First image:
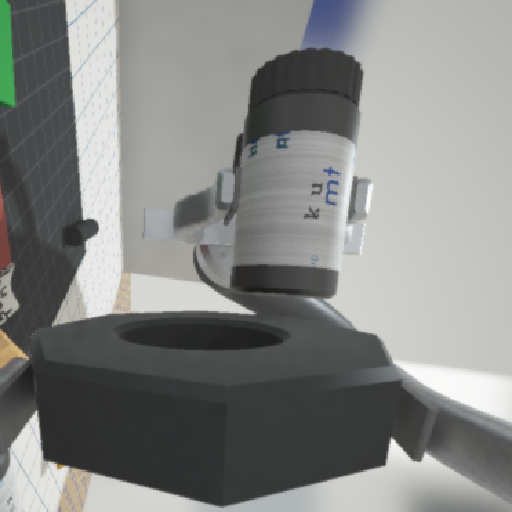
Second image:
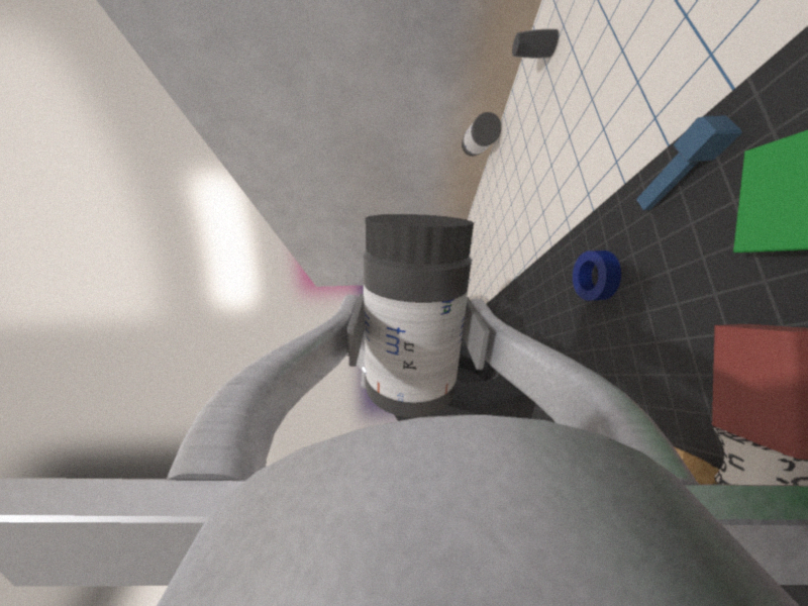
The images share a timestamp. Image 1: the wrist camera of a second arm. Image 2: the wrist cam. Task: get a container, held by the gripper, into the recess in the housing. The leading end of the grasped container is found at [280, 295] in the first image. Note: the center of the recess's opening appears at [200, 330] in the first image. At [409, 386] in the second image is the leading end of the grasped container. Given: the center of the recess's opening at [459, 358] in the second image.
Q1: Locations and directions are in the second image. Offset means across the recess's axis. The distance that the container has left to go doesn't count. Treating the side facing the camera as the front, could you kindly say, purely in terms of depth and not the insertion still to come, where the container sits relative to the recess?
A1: In front of it
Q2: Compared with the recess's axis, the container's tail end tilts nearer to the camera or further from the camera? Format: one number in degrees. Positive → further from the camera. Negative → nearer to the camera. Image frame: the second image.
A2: -6
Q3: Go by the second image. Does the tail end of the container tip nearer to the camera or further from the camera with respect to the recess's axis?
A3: nearer
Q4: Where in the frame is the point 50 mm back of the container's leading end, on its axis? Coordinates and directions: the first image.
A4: [295, 167]
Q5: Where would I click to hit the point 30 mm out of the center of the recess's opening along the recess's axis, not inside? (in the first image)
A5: [203, 226]
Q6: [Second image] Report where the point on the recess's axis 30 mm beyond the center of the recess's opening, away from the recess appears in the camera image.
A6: [466, 316]
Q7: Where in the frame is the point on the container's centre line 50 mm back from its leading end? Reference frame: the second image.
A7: [415, 292]
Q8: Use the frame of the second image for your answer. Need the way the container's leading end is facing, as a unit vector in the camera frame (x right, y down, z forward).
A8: [-0.04, 0.92, 0.39]
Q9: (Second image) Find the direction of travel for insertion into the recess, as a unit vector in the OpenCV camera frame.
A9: [-0.09, 0.95, 0.30]
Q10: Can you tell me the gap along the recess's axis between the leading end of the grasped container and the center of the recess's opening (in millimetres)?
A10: 7.1 mm
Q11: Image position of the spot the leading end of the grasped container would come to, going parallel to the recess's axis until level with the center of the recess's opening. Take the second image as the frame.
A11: [408, 399]
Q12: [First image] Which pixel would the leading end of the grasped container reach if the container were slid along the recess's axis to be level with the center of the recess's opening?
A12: [279, 312]
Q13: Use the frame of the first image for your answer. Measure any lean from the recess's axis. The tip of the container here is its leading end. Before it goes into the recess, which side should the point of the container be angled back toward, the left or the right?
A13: It should be angled back toward the right.
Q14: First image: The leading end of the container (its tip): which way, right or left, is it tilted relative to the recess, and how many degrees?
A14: Left, 2°
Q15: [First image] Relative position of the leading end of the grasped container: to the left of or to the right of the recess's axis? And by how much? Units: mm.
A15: right, 27.5 mm
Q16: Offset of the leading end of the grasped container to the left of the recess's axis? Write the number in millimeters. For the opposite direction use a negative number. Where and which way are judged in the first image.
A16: -27.5
